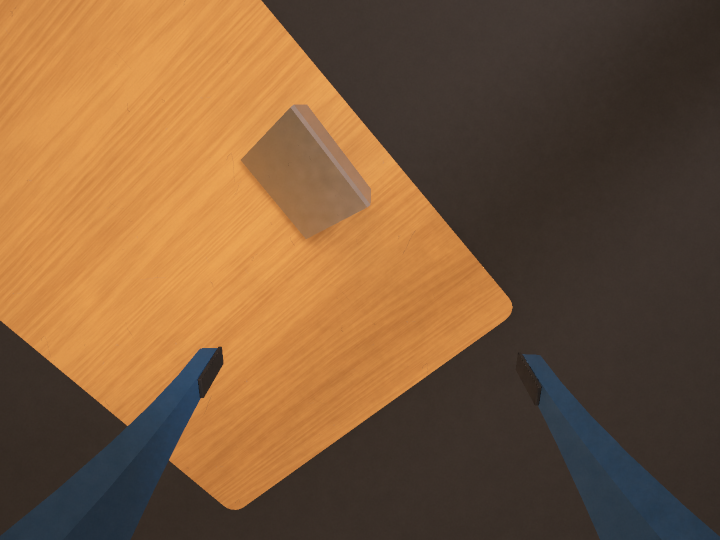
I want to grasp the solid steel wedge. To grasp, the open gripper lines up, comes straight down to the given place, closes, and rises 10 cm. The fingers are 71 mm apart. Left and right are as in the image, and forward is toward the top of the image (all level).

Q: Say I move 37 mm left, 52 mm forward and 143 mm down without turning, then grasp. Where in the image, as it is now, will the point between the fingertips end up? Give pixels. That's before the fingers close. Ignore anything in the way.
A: [297, 118]

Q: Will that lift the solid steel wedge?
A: No
